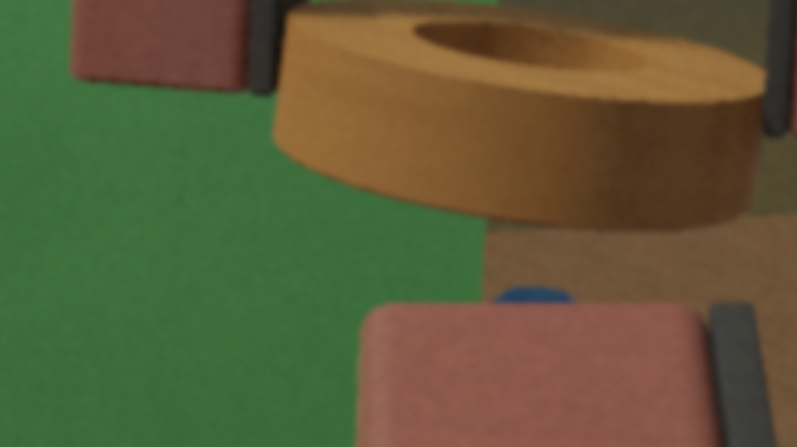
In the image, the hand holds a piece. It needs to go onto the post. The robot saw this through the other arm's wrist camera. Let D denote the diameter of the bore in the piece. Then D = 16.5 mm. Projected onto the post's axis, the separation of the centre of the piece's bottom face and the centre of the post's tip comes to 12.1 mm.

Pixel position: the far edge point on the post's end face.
(536, 286)
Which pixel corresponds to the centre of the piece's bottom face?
(512, 167)
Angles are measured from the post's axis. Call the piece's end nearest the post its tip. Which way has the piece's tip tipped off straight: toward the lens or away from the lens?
Away from the lens, by 2°.
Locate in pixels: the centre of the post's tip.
(536, 293)
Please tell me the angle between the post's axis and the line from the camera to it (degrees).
78°
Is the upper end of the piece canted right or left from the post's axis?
right
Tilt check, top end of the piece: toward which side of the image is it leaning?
Right
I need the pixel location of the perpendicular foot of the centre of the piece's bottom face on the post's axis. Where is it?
(545, 135)
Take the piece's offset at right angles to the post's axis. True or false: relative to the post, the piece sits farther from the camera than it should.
False
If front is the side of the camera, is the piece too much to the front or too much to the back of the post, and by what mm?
Too much to the front, 15.7 mm.
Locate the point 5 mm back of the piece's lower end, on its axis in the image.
(522, 97)
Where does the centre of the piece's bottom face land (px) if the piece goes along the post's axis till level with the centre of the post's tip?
(503, 339)
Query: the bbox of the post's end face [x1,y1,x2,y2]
[505, 286, 568, 300]
